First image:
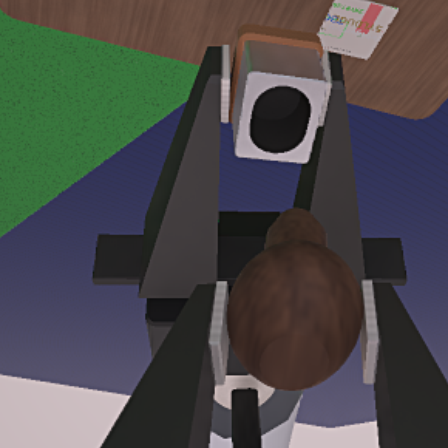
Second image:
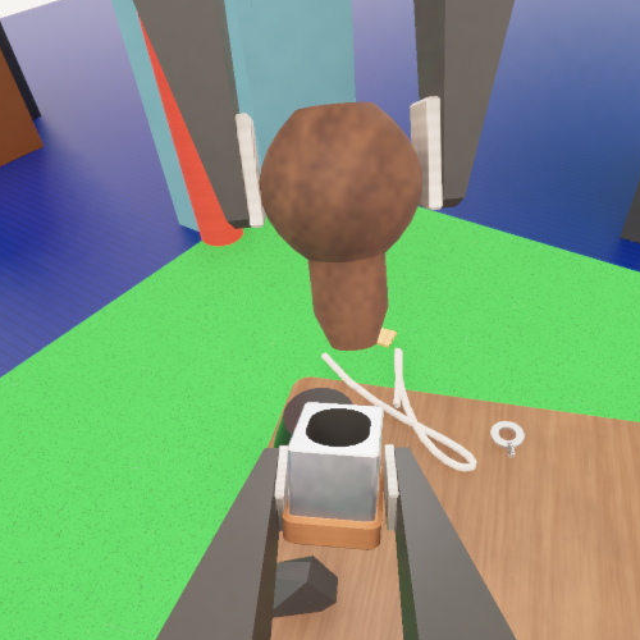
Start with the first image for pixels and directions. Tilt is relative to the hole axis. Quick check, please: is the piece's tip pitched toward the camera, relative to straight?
No
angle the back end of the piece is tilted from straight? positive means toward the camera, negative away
+2.1°
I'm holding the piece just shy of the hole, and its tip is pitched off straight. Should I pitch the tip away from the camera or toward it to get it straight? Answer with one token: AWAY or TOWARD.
TOWARD
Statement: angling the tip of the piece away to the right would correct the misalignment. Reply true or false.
false
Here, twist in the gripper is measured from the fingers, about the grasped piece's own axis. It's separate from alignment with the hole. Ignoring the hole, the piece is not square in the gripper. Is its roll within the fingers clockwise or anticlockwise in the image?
Clockwise
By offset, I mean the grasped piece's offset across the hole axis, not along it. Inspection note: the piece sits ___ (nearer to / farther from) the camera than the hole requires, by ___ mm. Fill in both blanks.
Farther from, 15 mm
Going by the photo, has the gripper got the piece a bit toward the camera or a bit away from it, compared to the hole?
A bit away from the camera, 15 mm.
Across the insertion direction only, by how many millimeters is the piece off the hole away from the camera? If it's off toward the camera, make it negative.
+15 mm
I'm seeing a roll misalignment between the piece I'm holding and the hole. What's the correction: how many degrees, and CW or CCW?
4.1° CW
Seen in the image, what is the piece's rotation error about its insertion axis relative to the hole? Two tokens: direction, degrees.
anticlockwise 4.1
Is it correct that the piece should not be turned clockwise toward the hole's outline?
No
